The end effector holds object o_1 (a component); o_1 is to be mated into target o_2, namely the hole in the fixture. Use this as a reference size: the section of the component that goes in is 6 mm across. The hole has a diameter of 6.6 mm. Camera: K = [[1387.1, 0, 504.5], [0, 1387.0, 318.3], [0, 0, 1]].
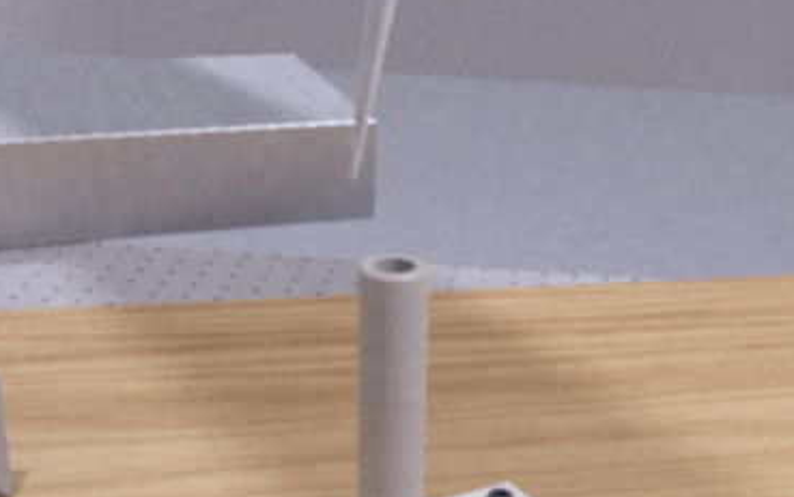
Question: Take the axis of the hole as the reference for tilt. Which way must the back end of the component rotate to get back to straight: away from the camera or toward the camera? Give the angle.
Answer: Away from the camera, 8.9°
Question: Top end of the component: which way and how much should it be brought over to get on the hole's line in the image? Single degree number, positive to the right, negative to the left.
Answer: -8.5°
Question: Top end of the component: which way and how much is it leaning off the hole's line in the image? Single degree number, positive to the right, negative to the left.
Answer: 8.5°
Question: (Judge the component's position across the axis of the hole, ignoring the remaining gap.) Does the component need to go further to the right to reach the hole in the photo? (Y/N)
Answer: Y
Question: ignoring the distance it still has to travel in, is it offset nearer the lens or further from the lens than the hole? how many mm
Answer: further from the lens, 7 mm
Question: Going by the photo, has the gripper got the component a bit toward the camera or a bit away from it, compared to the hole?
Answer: A bit away from the camera, 7 mm.
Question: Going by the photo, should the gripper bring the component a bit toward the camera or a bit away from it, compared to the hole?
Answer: A bit toward the camera, 7 mm.
